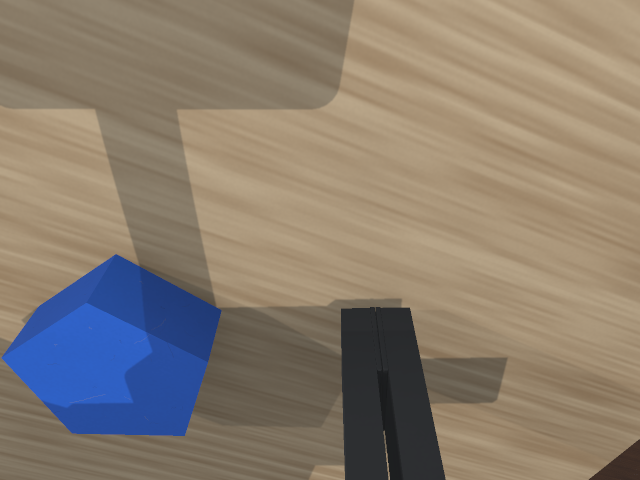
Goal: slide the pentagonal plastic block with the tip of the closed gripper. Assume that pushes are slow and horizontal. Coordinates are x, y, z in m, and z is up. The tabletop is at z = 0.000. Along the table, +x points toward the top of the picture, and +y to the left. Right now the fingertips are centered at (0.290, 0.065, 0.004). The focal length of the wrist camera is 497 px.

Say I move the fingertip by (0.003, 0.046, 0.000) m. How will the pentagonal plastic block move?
It slides, and turns counterclockwise by about 15° (seen from above).
